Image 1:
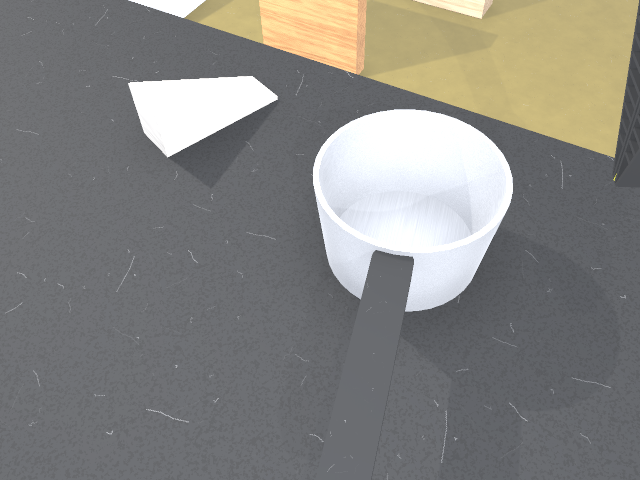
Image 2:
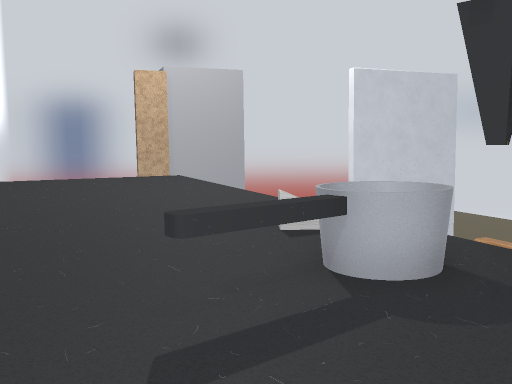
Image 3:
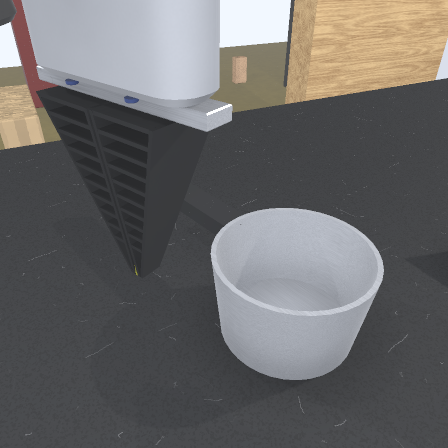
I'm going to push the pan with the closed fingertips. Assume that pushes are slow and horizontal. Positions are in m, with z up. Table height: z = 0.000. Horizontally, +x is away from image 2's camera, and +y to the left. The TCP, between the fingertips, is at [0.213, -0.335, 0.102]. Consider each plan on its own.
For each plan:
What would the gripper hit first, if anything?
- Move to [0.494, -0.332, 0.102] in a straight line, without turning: Nothing
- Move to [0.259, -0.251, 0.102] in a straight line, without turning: Nothing
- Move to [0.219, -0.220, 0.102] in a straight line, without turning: Nothing
